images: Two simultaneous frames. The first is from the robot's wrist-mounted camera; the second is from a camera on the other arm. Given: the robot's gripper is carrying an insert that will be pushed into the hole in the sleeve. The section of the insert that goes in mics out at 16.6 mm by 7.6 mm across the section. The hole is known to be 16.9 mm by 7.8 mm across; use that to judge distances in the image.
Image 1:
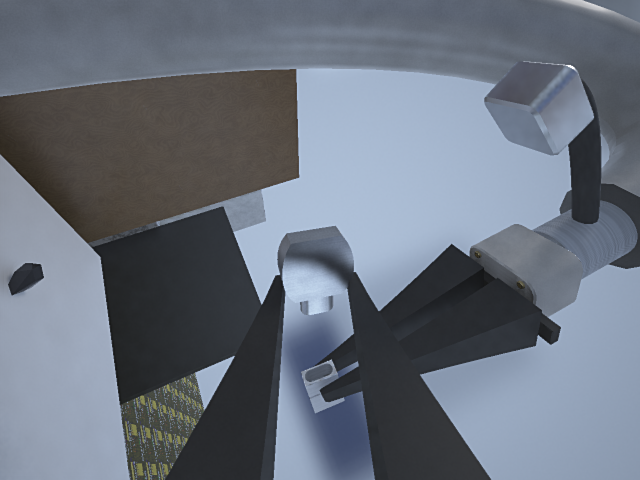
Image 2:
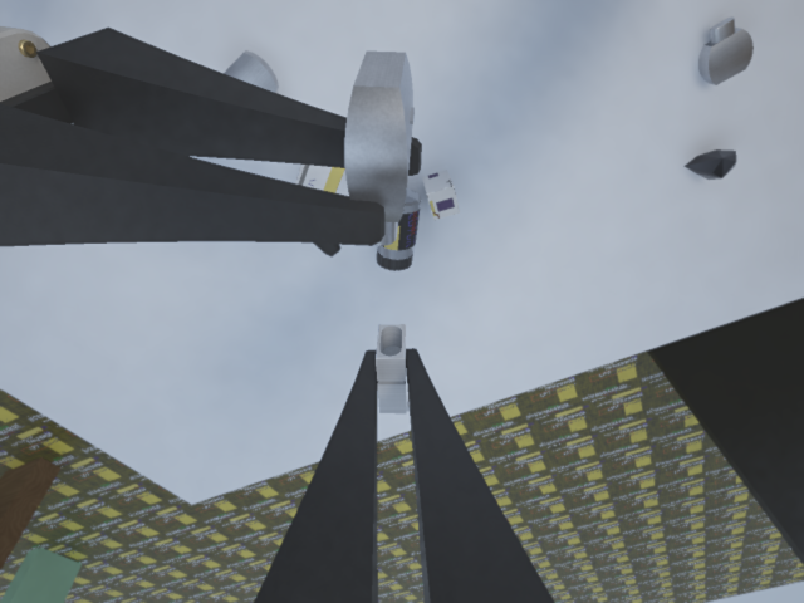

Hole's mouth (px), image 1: (318, 372)
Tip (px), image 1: (317, 308)
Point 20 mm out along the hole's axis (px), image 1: (312, 351)
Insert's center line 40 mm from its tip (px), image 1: (314, 239)
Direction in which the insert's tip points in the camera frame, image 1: [0.03, 0.86, 0.51]
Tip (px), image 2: (384, 228)
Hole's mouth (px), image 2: (391, 340)
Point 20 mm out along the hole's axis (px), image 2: (389, 295)
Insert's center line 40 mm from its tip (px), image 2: (381, 79)
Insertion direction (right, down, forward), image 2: [0.02, 0.81, 0.58]
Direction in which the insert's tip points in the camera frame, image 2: [-0.01, 0.70, 0.71]
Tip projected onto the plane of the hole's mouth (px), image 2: (390, 356)
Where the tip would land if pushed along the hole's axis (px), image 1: (332, 366)

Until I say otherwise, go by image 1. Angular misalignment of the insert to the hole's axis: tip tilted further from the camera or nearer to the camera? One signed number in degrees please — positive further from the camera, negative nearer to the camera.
-3

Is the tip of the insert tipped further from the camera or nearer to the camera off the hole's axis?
Nearer

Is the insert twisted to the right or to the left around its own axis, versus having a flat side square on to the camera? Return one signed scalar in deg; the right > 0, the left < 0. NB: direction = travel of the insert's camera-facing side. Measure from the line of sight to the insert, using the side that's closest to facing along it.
14

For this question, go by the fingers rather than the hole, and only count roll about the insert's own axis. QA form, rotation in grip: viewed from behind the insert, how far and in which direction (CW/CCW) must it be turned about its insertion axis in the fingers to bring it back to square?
14° CW

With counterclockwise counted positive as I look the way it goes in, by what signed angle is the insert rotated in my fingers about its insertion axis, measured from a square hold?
14°

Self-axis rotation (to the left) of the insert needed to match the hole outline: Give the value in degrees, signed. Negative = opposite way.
-2

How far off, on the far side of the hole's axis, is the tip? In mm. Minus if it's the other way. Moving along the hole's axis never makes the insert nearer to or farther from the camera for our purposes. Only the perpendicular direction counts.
1.0

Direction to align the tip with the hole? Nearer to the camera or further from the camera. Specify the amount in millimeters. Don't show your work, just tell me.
Nearer, 1.0 mm

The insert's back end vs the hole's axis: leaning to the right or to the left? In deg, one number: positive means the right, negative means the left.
10
